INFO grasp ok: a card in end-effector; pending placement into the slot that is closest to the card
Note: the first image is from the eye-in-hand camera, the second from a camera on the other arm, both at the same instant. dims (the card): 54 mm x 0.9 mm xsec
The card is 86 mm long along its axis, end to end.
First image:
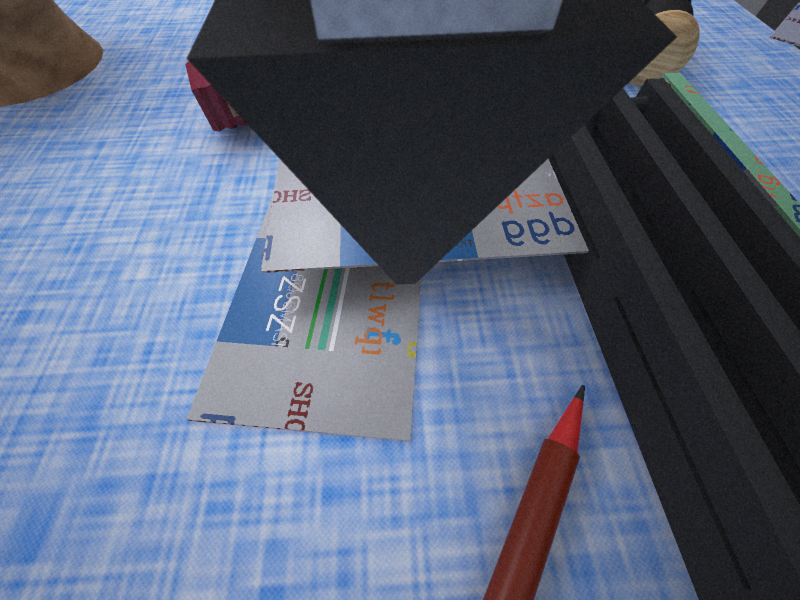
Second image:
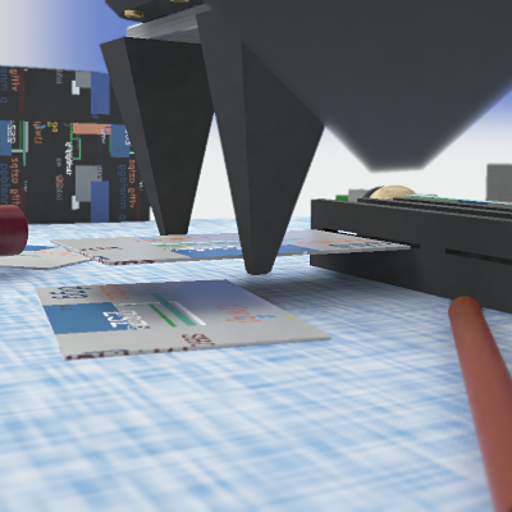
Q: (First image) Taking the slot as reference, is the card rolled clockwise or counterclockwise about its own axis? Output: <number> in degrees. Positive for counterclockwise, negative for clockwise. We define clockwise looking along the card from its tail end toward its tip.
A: 0
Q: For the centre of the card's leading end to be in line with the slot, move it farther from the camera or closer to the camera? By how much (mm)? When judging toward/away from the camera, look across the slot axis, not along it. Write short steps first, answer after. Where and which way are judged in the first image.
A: The first image: tip at (557, 181), slot at (565, 185)
The second image: tip at (359, 238), slot at (367, 237)
Let g be the gap along the axis, d the offset away from the first image's camera, and s the offset downward in the first image
s ≈ -1.3 mm
In the first image it looks 2.3 mm out along the axis: 0.88 g + 0.47 d = 2.3
In the second image it looks 0.2 mm across the axis (down is positive): 0.59 d + 0.81 s = 0.2
Solving: g = 1.5 mm, d = 2.1 mm
Answer: 2.1 mm closer
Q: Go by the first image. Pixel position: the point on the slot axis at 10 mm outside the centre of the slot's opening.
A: (532, 187)
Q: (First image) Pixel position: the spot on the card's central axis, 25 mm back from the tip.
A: (476, 185)
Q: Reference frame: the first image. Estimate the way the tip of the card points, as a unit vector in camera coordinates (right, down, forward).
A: [1.00, -0.06, 0.03]
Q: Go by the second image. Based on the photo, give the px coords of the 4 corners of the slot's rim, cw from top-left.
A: (324, 228), (418, 243), (418, 248), (324, 232)
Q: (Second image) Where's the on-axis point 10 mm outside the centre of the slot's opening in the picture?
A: (340, 238)
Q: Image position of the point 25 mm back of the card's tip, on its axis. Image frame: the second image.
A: (288, 241)
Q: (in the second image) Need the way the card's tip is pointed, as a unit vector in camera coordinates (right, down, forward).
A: [0.83, -0.02, 0.56]
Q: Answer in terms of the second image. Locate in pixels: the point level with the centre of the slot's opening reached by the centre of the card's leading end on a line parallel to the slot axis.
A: (363, 238)
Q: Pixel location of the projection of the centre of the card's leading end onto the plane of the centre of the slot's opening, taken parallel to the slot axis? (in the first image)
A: (562, 180)
